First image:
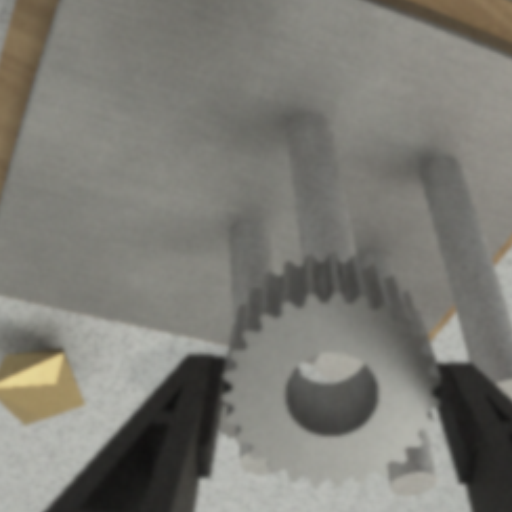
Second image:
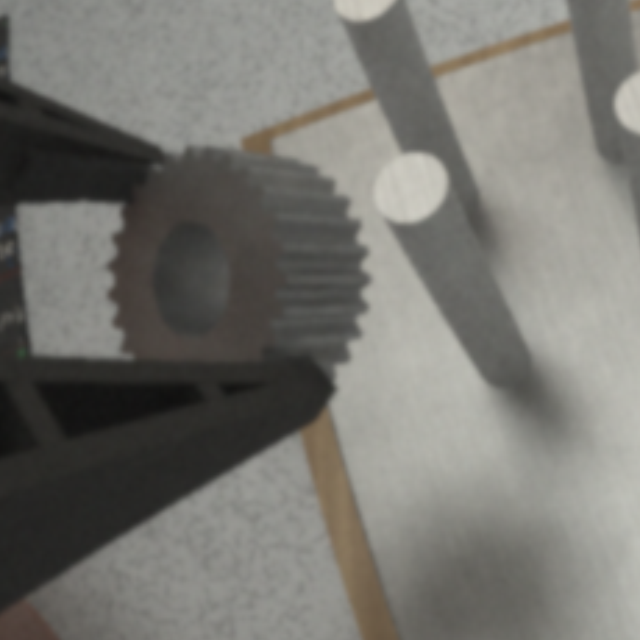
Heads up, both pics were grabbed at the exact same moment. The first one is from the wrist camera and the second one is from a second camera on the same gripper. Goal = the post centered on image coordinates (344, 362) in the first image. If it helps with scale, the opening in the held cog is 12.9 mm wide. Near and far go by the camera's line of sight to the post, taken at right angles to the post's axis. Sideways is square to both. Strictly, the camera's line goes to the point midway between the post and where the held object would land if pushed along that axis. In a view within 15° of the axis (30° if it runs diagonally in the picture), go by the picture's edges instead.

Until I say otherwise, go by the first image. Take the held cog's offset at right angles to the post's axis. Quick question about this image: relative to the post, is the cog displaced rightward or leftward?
It's displaced leftward.

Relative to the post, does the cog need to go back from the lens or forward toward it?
Back from the lens, 23 mm.

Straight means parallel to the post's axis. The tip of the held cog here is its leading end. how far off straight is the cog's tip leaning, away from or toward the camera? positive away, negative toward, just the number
+28.6°

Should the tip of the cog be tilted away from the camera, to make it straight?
No
